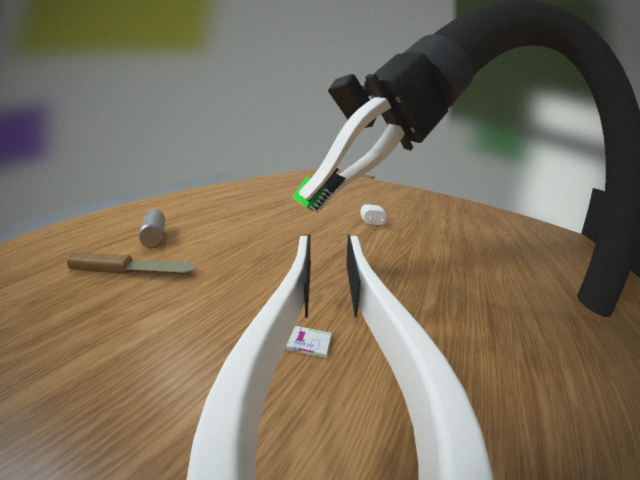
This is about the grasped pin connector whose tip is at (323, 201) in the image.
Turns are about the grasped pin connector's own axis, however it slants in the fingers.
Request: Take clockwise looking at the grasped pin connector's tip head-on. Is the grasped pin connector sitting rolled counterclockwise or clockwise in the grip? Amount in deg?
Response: counterclockwise, 9 deg

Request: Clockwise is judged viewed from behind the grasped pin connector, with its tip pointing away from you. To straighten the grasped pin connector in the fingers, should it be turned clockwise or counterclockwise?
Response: counterclockwise
